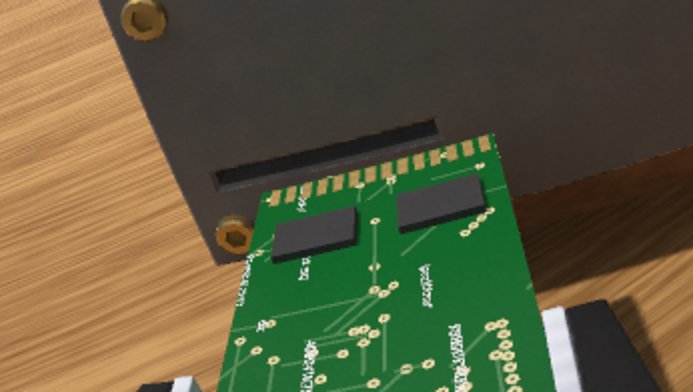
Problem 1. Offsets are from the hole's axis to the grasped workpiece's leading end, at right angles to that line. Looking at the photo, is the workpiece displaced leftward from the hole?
No
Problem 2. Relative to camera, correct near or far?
Far
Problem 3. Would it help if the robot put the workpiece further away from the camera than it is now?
Yes
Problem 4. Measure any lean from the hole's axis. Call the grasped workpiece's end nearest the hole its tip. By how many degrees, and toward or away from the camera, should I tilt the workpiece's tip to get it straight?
2 degrees, toward the camera.
